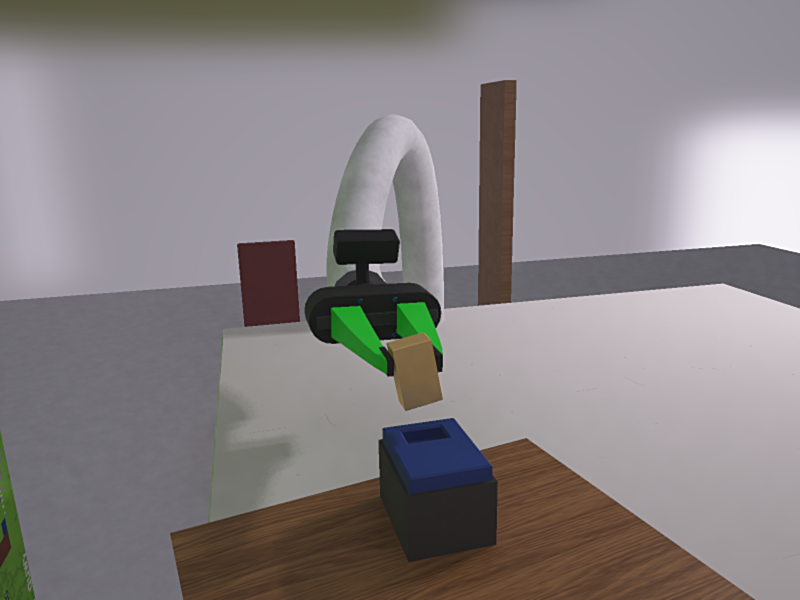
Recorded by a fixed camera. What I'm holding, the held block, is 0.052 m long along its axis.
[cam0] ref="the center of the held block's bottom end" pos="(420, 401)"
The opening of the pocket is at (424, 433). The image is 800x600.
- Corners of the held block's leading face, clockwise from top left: (400, 402), (434, 391), (441, 400), (406, 411)
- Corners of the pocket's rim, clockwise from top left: (401, 430), (440, 425), (448, 436), (408, 442)
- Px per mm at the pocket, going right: 1.3
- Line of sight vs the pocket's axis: 63°
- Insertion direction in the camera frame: [0.02, 0.96, 0.27]
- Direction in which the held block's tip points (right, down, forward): [0.19, 0.94, 0.29]
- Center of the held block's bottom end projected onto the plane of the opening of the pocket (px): (421, 428)
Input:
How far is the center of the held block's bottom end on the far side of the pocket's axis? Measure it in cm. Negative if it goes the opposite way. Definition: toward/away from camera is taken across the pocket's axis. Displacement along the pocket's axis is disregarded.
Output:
0.82
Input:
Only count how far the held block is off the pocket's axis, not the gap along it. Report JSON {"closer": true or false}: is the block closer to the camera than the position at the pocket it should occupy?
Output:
{"closer": false}
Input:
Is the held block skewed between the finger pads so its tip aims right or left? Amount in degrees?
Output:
12° right
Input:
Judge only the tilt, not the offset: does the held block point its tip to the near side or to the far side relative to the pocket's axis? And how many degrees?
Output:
2° to the far side
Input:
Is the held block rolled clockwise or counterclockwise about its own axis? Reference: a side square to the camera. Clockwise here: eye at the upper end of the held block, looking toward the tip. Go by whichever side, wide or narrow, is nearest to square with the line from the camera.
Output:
Counterclockwise
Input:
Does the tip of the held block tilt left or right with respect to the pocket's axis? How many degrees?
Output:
10° right
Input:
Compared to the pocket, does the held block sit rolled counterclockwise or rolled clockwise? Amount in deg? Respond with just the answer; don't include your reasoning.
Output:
0°
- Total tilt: 10°
